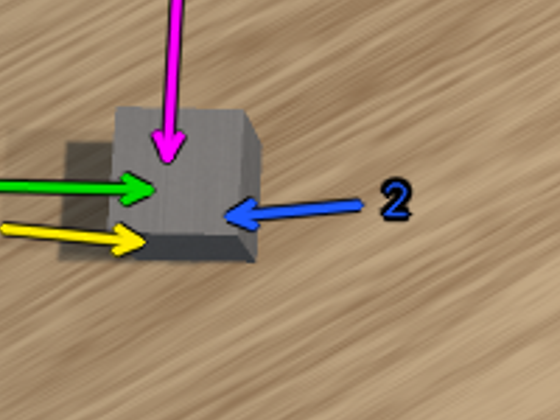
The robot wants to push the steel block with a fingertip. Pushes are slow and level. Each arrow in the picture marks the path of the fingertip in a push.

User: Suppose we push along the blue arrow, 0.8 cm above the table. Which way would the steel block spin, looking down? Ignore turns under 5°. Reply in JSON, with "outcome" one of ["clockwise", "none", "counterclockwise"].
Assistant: {"outcome": "clockwise"}
